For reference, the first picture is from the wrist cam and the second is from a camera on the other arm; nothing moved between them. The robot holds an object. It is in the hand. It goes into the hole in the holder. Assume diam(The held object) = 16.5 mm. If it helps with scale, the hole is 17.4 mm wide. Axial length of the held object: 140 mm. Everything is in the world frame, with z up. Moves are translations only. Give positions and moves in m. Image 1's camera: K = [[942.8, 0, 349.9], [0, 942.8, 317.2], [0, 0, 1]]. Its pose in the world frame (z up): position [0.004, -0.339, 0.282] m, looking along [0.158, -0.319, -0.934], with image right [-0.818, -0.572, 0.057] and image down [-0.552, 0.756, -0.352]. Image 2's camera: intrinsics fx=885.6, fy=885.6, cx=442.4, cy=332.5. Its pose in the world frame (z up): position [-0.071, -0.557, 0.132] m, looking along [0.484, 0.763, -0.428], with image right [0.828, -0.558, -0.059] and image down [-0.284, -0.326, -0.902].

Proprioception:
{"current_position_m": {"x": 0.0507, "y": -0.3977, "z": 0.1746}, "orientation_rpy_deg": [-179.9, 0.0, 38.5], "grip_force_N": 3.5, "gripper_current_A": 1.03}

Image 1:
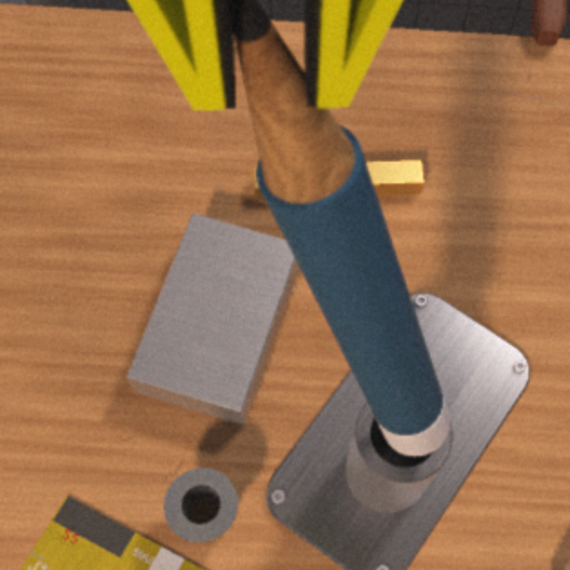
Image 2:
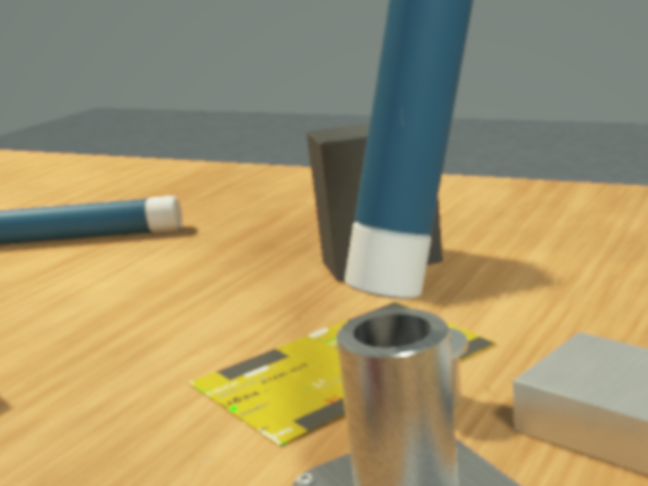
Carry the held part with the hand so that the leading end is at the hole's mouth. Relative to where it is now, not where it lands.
{"x": 0.0019, "y": 0.0008, "z": -0.0102}

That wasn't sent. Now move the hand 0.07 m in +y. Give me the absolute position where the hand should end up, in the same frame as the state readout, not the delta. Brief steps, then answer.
Now at {"x": 0.0507, "y": -0.3977, "z": 0.1746}
Move by {"x": 0.0000, "y": 0.0700, "z": 0.0000}
x: 0.0507 + 0.0000 = 0.0507
y: -0.3977 + 0.0700 = -0.3277
z: 0.1746 + 0.0000 = 0.1746
So: {"x": 0.0507, "y": -0.3277, "z": 0.1746}
